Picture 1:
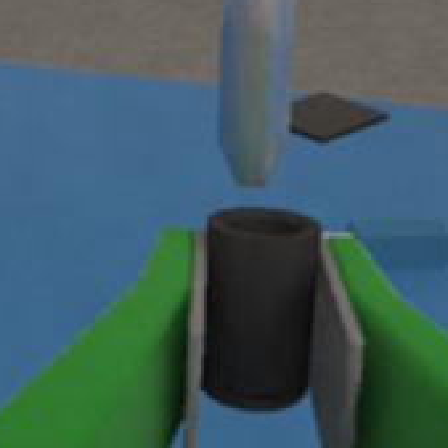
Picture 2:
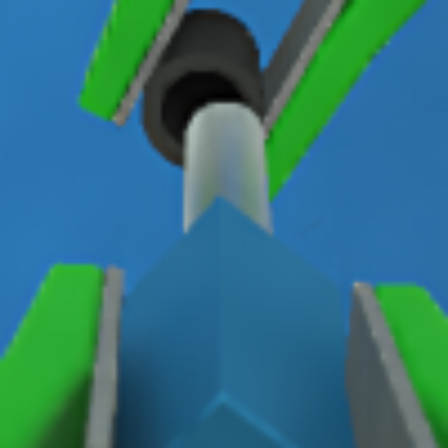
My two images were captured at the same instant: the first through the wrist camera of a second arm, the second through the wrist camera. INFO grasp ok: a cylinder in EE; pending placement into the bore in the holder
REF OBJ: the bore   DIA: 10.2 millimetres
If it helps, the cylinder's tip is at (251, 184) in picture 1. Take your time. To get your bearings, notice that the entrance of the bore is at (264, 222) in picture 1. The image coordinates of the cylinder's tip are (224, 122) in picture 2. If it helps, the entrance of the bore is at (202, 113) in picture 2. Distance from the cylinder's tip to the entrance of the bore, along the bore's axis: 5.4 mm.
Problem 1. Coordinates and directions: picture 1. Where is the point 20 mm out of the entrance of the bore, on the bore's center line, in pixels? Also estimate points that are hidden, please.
(275, 69)
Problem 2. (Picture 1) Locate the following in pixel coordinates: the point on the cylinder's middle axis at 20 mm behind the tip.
(256, 26)
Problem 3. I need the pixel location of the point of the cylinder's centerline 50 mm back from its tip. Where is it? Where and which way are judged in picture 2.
(228, 313)
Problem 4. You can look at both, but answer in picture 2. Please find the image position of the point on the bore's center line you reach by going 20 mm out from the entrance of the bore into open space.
(201, 165)
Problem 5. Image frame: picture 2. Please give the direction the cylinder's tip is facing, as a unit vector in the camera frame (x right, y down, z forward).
[0.09, -0.40, 0.91]
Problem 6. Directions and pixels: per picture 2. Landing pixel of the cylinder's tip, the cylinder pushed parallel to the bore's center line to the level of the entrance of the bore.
(224, 109)
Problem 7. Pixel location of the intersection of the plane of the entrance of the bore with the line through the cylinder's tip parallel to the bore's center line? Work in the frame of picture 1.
(248, 224)
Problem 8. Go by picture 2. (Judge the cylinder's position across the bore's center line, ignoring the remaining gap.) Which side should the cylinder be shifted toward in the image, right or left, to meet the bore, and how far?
Left, 2.7 mm
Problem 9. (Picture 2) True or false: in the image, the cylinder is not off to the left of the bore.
True
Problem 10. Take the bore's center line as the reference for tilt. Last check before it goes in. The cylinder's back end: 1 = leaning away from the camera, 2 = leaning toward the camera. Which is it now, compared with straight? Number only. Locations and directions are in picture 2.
1
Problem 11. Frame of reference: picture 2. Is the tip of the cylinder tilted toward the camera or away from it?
toward
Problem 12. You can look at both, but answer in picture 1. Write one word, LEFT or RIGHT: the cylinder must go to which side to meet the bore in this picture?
RIGHT
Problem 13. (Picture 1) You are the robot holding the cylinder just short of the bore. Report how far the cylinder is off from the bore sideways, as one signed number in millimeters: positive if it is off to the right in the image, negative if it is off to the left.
-2.0 mm
